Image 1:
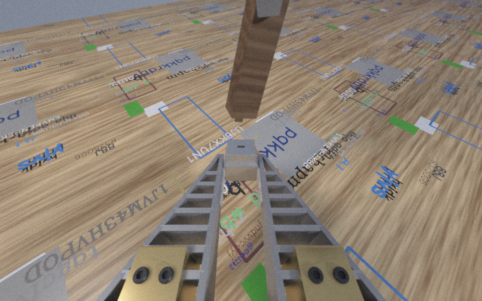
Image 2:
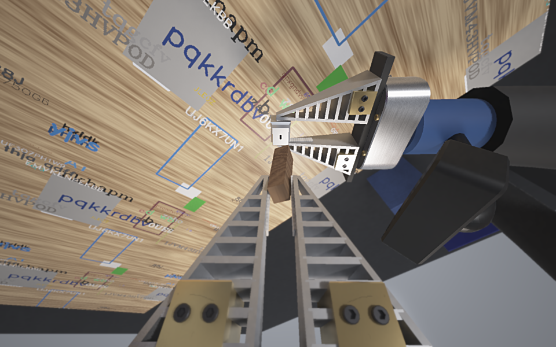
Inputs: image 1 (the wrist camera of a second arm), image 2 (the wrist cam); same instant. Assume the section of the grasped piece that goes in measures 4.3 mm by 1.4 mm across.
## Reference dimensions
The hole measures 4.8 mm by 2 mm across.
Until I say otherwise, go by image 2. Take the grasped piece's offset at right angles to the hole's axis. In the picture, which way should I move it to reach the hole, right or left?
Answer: left
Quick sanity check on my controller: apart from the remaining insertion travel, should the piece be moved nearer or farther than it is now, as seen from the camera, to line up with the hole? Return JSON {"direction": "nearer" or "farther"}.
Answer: {"direction": "nearer"}
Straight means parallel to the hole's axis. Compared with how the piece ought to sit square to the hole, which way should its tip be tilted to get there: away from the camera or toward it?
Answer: Toward it
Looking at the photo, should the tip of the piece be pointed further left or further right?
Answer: It should be pointed further left.
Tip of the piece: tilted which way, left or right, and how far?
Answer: 3.6° to the right
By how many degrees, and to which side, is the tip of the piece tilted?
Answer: 3.6° to the right
